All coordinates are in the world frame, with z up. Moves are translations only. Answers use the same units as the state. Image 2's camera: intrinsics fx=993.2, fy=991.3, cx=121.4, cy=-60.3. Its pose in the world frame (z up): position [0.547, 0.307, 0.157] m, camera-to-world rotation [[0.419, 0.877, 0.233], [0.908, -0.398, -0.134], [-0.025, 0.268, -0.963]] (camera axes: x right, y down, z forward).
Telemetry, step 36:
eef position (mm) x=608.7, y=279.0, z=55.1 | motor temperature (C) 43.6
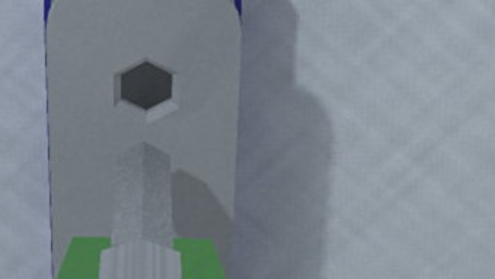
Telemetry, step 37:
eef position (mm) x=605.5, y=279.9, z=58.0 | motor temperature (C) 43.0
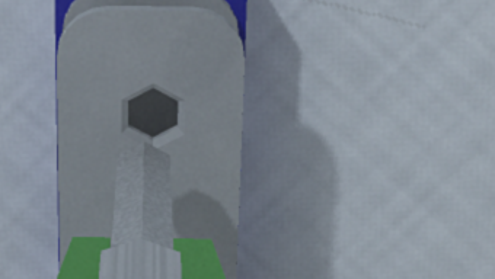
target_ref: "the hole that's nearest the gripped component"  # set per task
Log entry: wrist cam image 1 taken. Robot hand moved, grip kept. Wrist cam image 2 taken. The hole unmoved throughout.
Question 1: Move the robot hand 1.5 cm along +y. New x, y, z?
x=605.5, y=294.9, z=58.0

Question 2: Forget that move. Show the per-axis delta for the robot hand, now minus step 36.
x=-3.2, y=0.9, z=2.9

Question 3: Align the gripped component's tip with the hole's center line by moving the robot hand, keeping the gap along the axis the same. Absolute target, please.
x=603.8, y=282.1, z=58.0
